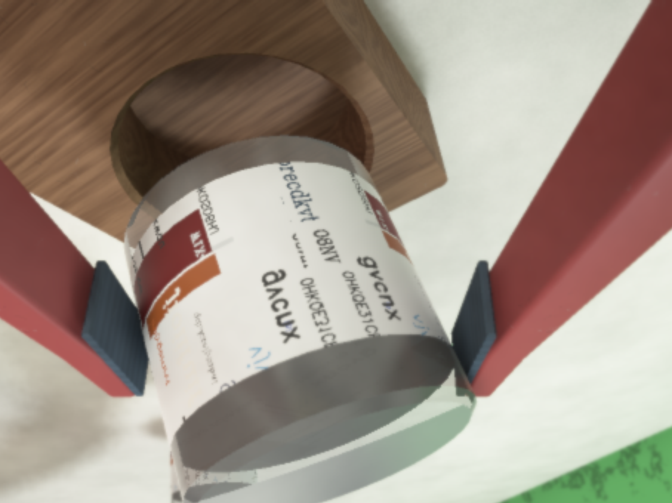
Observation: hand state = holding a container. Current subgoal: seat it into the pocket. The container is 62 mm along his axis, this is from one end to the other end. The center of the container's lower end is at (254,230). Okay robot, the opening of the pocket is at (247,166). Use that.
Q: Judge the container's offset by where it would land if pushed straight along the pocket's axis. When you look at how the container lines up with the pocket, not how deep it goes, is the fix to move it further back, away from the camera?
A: Yes
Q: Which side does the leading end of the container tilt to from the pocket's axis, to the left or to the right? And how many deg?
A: 12° left
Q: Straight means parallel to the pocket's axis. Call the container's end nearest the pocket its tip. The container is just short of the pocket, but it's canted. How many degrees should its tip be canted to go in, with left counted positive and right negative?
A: -12°
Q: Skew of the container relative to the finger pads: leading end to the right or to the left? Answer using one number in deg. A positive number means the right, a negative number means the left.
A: -19
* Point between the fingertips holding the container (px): (301,364)
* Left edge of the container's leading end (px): (135,257)
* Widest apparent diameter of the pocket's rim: 248 px
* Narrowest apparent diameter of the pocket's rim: 178 px
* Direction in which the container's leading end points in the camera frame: [-0.33, -0.86, 0.40]
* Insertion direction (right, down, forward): [-0.13, -0.90, 0.41]
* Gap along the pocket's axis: 25.4 mm
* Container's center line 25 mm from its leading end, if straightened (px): (262,320)
